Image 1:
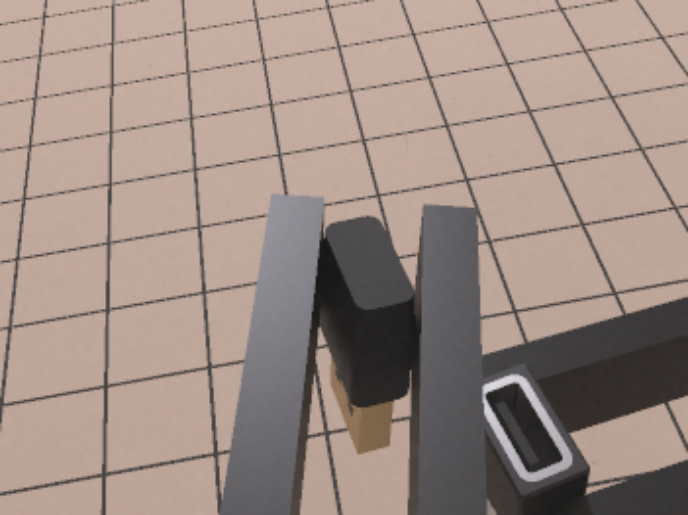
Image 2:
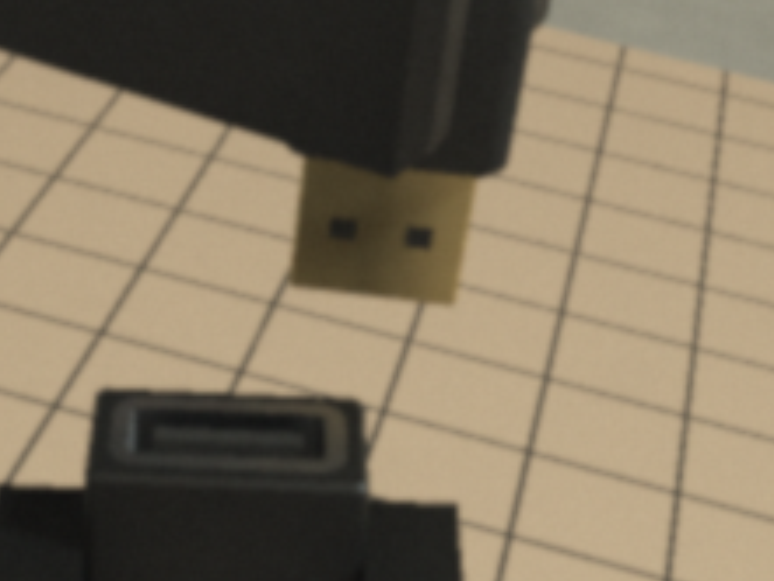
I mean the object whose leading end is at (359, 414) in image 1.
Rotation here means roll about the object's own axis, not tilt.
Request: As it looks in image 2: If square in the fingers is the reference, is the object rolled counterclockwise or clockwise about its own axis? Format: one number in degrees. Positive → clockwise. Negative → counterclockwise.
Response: -21.9

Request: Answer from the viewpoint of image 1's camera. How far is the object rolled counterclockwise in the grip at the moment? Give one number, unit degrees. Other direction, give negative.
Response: 21.9

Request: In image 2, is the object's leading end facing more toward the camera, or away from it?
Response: Away
